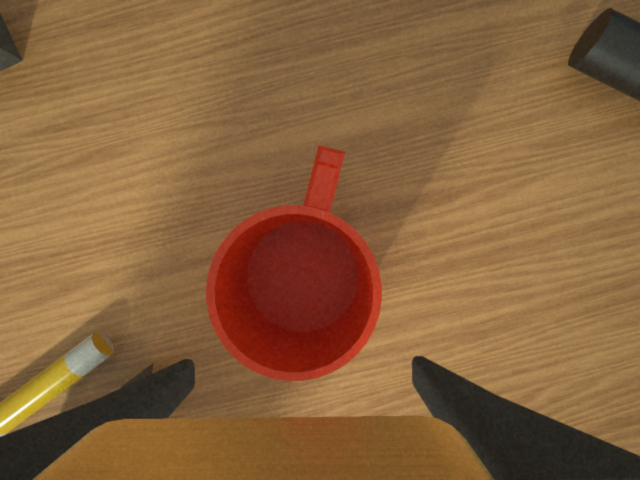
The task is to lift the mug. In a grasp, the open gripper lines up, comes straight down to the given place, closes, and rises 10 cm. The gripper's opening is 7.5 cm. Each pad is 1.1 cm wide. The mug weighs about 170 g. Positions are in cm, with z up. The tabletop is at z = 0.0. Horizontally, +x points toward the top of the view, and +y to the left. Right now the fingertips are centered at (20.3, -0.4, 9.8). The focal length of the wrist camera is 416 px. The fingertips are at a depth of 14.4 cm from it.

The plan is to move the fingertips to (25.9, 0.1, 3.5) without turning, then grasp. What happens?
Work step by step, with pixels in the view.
Open fingertips: (223, 219) and (374, 216)
Their height above the table: 3.5 cm
Way in: clear.
The fingers overlap it by 4.1 cm from their tips.
Width at the pads: 3.9 cm
Once gripped, the pads press on it head-on.
Weight: about 170 g
Center of mass: (302, 269), 2.6 cm horizontally from the middle of where it's gripped
The pads can hold that.
Answer: It's held firmly, and lifts cleanly.

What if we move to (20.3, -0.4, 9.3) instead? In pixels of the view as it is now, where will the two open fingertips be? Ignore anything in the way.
(198, 369) and (409, 366)

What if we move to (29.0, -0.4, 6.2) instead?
(220, 144) and (394, 141)
